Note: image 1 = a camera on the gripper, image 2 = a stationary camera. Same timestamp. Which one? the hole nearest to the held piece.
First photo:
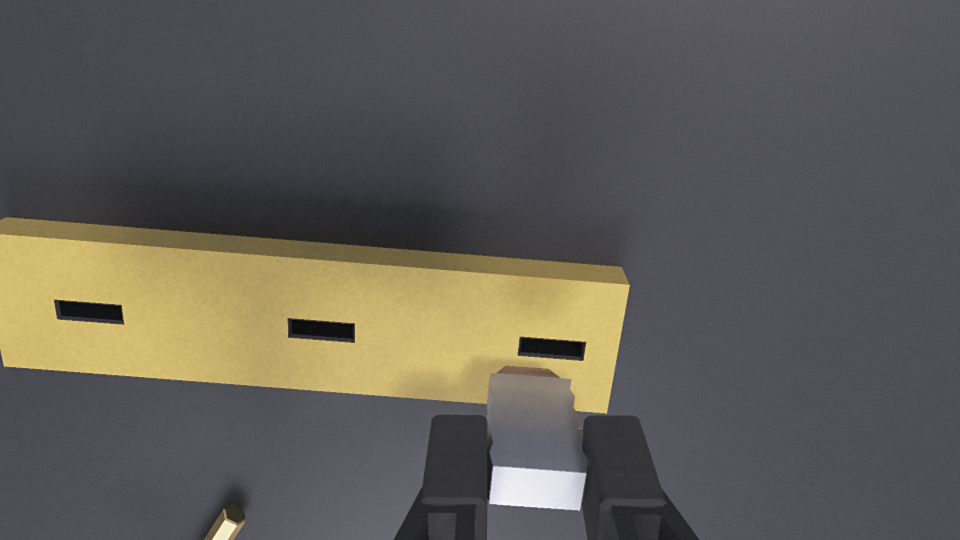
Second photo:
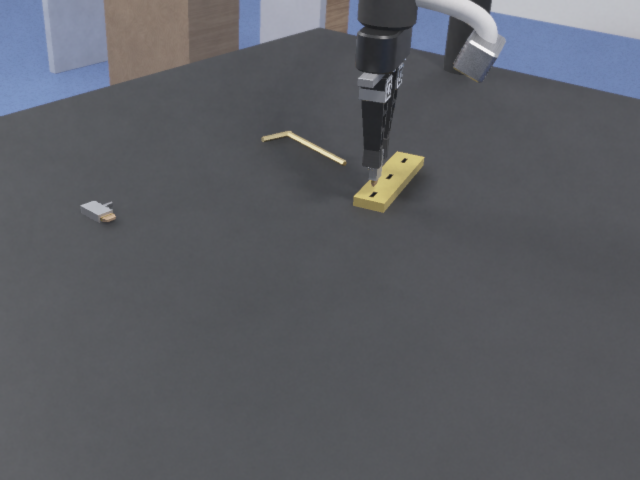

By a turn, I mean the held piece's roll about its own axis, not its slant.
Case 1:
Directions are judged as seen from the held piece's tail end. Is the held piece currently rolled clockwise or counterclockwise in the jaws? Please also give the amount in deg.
5° clockwise
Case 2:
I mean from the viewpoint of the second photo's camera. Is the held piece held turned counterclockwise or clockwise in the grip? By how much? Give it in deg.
5° clockwise
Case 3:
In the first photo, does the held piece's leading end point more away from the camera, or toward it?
away
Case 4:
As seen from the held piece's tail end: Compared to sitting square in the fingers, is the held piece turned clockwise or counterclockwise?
clockwise
